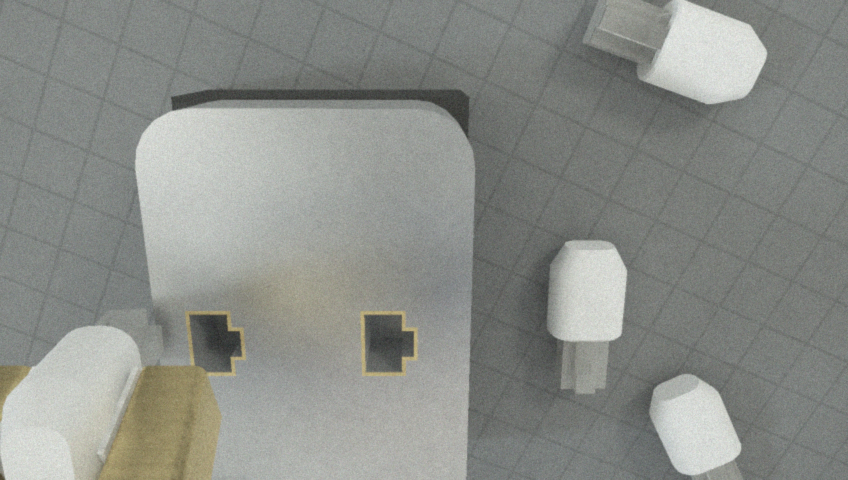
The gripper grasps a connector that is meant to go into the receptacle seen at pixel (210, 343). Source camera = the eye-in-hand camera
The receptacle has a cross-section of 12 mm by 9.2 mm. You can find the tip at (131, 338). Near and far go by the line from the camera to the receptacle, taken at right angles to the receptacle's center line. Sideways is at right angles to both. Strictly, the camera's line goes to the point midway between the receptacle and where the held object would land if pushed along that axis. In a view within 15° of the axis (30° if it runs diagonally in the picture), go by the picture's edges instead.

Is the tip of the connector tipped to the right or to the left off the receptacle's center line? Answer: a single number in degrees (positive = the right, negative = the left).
-5
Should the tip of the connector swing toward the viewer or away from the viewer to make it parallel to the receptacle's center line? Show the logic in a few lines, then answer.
Tip at (131, 338)
30 mm back along its center line: (65, 430)
If it were straight, that would be at (36, 435)
The difference has a component of 19.0 px toward the viewer
At about 6.17 px/mm, that's 19.0 / 6.17 = 3.1 mm
Its tail end leans asin(3.1 / 30) = 6° that way, so its tip points away from the viewer
Answer: Toward
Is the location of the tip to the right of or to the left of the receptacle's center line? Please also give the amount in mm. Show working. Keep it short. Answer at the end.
Tip at (131, 338), receptacle at (210, 343)
Gap along the axis ≈ 2.4 mm
Pushed straight in, it lands at (137, 332)
Its miss has a component of 64.0 px to the left
Scale that way ≈ 5.45 px/mm
Offset = 64.0 / 5.45 = 11.7 mm
Answer: 11.7 mm left
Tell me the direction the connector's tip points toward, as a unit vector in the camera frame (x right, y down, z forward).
[-0.13, -0.26, 0.96]
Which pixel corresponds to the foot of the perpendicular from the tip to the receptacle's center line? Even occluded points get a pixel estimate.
(206, 349)
